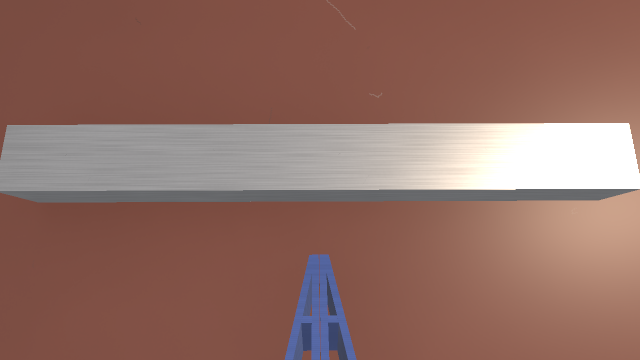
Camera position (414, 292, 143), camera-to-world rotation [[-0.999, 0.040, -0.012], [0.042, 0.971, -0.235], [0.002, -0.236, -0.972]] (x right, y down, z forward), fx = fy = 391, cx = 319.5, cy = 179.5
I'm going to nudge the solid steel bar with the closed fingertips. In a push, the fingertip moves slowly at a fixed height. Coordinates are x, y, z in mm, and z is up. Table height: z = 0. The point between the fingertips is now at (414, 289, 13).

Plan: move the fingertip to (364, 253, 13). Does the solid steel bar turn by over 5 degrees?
Yes
